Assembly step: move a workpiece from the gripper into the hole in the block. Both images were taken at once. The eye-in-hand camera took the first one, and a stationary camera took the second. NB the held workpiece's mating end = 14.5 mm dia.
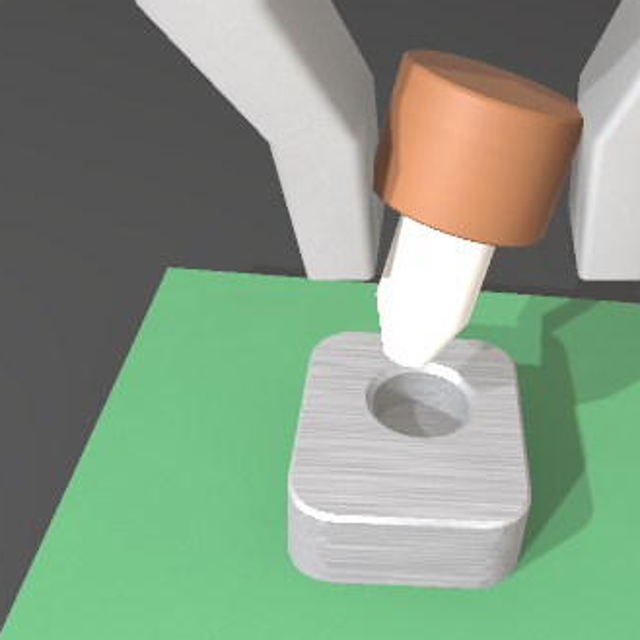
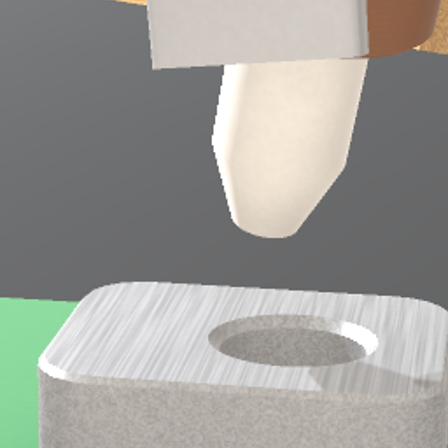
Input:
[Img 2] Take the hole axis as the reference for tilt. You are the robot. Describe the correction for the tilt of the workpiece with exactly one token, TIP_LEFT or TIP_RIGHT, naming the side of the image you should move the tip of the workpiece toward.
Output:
TIP_RIGHT
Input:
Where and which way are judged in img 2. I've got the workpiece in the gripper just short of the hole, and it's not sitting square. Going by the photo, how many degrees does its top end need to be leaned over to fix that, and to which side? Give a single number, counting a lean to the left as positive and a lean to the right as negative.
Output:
8.6°
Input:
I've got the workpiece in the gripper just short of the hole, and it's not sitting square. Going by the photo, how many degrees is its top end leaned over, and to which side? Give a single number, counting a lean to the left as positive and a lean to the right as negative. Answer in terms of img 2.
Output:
-8.6°
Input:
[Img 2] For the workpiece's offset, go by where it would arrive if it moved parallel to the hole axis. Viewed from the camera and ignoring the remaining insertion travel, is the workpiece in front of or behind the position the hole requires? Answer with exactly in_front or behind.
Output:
behind
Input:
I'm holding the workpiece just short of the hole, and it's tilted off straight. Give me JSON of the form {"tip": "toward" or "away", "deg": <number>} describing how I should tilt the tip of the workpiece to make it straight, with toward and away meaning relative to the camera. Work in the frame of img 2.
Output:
{"tip": "toward", "deg": 13.1}
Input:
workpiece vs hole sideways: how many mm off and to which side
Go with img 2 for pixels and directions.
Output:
3.5 mm, left
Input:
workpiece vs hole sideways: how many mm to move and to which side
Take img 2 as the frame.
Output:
3.5 mm, right
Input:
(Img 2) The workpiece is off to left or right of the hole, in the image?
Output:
Left
